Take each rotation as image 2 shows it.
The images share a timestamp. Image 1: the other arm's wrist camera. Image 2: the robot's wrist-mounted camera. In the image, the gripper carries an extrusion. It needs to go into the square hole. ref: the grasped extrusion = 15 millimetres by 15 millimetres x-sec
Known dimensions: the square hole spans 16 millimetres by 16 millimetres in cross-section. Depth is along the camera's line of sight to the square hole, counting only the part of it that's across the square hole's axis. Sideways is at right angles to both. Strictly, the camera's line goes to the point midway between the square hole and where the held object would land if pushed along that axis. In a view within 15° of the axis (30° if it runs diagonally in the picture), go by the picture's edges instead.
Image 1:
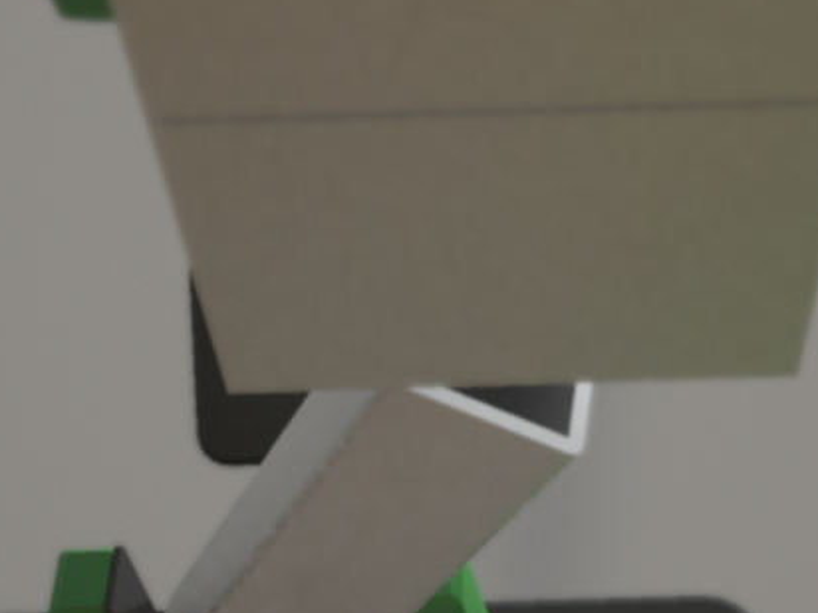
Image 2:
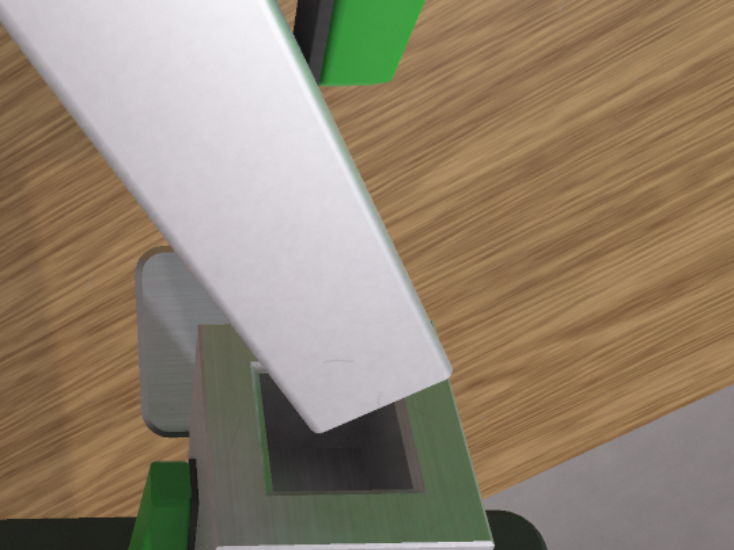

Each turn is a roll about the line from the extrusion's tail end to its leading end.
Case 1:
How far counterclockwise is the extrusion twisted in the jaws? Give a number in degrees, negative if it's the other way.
11
